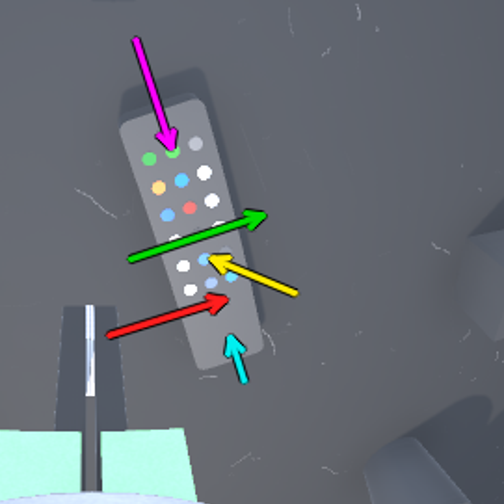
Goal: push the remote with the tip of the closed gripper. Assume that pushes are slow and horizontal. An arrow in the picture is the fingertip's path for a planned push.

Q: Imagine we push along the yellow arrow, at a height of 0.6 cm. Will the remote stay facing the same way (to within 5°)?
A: No.
